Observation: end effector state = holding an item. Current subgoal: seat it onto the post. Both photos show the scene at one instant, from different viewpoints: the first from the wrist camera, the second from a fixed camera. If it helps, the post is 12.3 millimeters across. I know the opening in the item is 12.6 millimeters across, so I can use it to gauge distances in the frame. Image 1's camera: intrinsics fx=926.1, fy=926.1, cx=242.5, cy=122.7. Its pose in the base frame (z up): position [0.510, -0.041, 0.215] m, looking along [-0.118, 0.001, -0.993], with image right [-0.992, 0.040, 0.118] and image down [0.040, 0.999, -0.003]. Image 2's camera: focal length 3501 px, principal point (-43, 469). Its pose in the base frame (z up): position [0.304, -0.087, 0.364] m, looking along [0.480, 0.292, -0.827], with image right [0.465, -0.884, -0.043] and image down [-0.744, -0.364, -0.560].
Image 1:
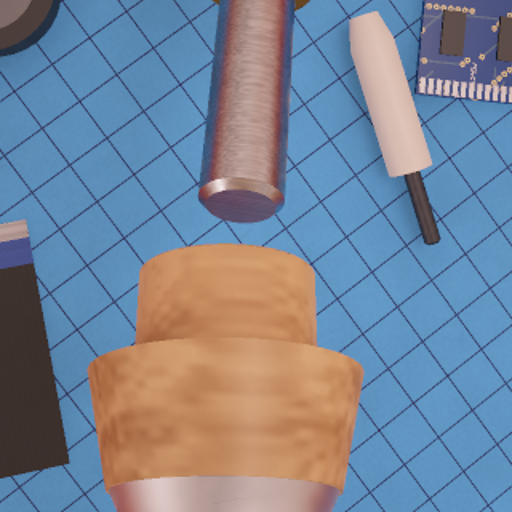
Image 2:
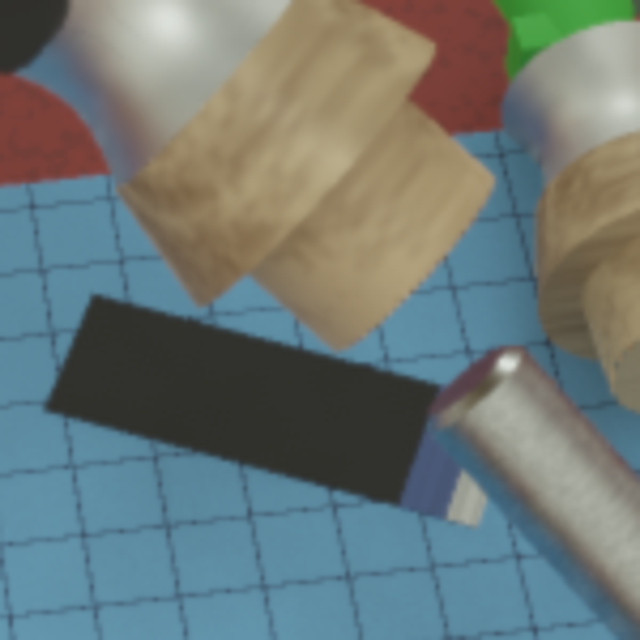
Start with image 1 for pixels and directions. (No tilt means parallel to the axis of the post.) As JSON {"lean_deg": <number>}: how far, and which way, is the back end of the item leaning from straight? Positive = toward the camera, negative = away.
{"lean_deg": -5}
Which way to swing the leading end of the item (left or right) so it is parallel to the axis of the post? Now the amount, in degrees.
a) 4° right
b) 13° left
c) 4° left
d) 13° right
a
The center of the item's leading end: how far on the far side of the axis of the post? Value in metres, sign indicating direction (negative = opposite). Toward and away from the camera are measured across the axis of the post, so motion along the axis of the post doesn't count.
-0.0044
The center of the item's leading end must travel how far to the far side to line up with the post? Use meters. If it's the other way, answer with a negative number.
0.0044
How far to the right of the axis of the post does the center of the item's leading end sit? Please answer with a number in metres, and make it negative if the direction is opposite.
-0.0010
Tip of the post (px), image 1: (240, 206)
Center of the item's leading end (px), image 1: (227, 274)
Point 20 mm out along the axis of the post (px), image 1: (229, 344)
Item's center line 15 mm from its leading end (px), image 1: (225, 393)
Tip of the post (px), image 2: (467, 380)
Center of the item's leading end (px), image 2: (414, 265)
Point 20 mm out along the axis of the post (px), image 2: (330, 228)
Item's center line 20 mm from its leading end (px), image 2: (259, 126)
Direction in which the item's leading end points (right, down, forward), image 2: [0.75, 0.65, 0.09]
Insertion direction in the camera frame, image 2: [0.68, 0.73, 0.12]
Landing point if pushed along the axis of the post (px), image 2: (499, 359)
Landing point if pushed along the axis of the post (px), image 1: (234, 190)
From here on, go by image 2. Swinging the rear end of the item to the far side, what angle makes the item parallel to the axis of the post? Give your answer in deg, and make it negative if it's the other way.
-1
